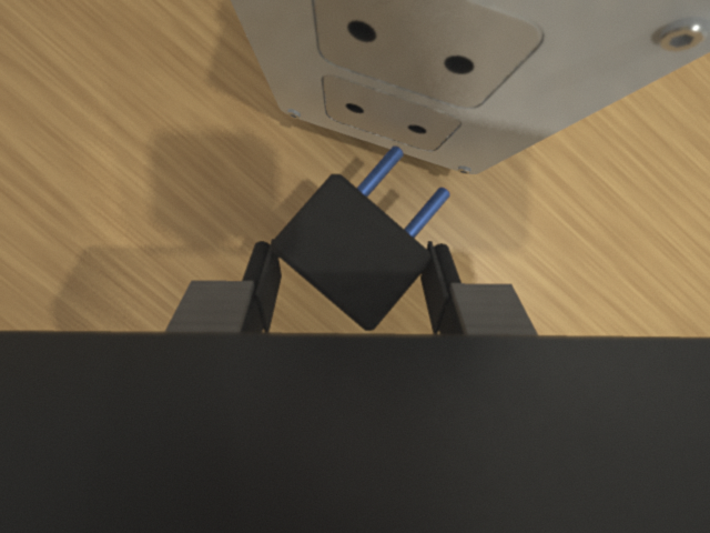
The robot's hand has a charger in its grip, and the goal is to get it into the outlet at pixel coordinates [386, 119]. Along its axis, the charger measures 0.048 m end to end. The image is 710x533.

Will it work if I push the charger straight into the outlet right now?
Not yet. Swing the charger's rear end 23 degrees right and 7 degrees away from the camera, pivoting on its tip. Shift the charger 15 mm left and 6 mm toward the camera. Then guide it straight in.
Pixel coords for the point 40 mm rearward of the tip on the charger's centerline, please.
(337, 269)
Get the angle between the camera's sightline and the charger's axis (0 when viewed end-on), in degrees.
67 degrees
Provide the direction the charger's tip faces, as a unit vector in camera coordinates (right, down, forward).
[0.65, -0.76, 0.06]
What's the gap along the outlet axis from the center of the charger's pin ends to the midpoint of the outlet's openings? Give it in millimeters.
9 mm
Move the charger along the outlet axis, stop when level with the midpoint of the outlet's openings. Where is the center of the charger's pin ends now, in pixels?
(431, 141)
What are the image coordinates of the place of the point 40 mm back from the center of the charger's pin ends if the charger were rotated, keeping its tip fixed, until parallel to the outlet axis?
(382, 294)
